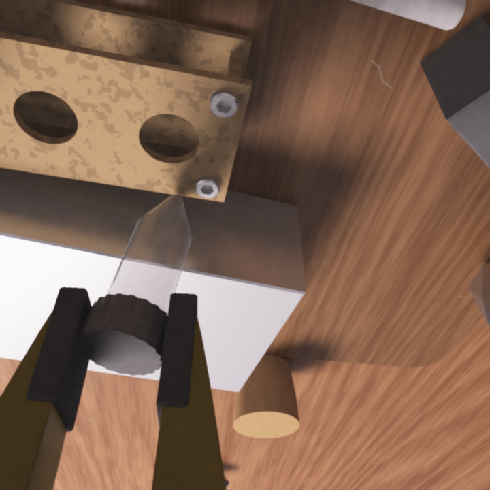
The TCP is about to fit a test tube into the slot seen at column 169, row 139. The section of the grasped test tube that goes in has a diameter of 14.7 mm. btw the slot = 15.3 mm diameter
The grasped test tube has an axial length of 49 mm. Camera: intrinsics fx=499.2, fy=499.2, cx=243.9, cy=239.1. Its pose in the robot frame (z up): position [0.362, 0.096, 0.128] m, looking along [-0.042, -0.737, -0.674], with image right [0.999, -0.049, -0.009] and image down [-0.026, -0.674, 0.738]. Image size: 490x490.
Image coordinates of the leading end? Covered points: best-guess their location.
(176, 199)

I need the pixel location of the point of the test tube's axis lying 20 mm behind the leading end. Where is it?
(156, 252)

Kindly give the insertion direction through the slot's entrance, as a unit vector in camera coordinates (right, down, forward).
[0.01, -0.74, 0.67]

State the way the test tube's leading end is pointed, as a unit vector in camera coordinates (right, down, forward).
[0.15, -0.72, 0.68]

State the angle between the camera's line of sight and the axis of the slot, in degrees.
37.2 deg

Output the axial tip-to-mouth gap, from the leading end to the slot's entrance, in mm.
2.2 mm

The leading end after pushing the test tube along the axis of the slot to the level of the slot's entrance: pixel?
(177, 194)

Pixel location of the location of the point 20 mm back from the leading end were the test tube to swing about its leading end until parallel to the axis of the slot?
(168, 254)

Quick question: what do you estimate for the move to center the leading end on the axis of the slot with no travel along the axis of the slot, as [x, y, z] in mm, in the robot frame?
[0.8, 18.6, 0.0]

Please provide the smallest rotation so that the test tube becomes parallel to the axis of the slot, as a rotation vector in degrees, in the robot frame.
[1, 8, 0]

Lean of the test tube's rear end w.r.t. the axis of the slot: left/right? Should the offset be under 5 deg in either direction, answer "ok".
Left

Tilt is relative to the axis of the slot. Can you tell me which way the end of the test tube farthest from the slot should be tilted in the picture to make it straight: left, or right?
Right

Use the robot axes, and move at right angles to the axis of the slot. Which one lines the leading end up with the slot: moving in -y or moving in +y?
+y

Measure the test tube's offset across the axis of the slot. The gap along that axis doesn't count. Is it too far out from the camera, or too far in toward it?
Too far out from the camera, 18.1 mm.

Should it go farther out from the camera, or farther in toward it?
Farther in toward the camera, 18.1 mm.

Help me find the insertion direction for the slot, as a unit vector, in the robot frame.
[0.00, 0.00, -1.00]
